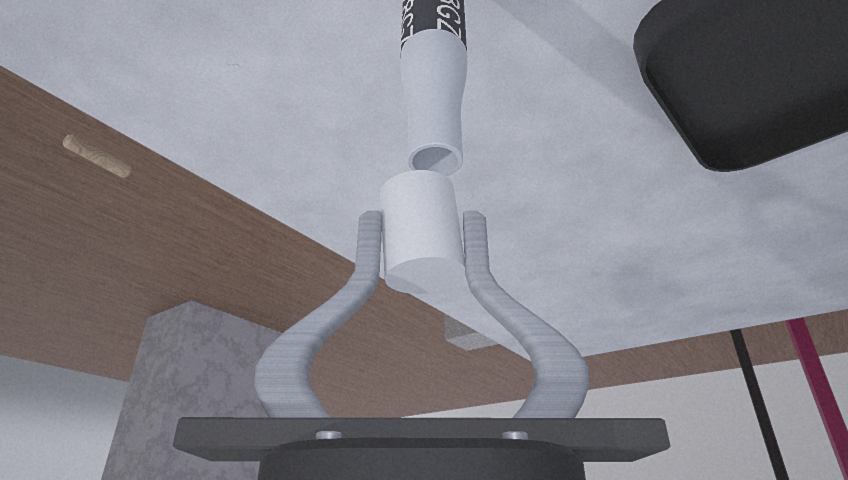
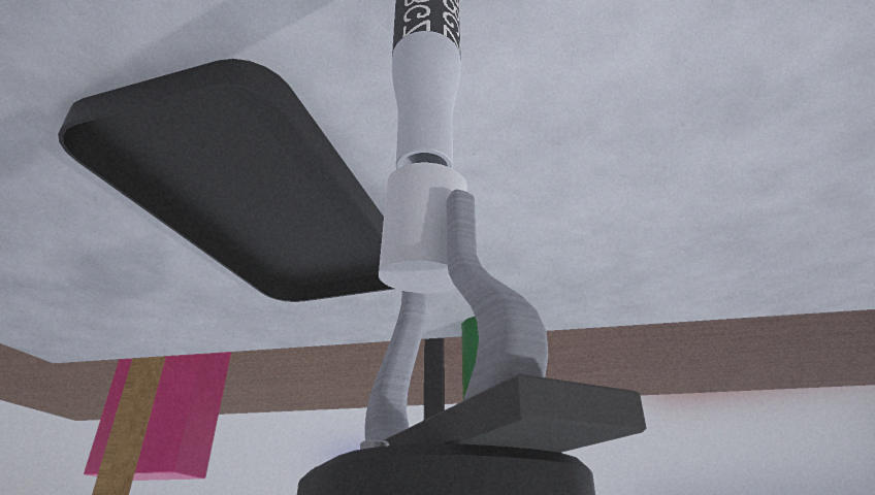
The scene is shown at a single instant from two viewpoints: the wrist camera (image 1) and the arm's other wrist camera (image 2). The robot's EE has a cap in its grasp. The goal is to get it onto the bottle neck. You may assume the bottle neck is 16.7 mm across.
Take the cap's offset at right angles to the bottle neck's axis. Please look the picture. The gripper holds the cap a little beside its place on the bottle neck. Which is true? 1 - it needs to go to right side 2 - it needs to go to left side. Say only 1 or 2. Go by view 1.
1
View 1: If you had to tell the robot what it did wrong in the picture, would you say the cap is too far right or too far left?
I'd say it's too far left.
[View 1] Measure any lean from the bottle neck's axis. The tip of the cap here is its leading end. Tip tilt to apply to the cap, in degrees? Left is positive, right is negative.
-5°
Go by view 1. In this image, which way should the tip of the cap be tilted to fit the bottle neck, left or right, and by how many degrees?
Right, 5 degrees
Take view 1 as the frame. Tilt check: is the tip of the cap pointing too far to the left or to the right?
left
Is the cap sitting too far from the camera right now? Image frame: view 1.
Yes
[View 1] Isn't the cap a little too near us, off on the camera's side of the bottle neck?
No
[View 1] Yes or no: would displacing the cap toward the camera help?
Yes
